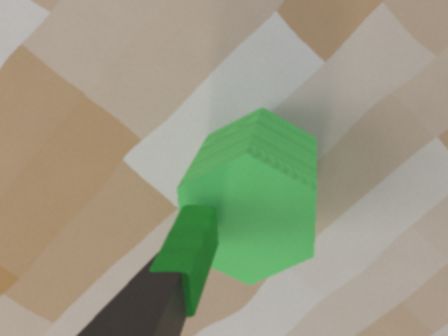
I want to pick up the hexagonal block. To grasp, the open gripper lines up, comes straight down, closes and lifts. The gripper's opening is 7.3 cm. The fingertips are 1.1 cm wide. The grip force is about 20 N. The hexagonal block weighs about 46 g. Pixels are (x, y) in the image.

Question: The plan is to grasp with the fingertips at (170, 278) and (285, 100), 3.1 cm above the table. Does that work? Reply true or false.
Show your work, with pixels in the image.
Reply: Way in: clear.
The fingers overlap it by 0.8 cm from their tips.
Width at the pads: 3.8 cm
Once gripped, the pads press on it head-on.
Weight: about 46 g
Center of mass: (256, 190), 1.0 cm horizontally from the middle of where it's gripped
The pads can hold that.
Answer: true
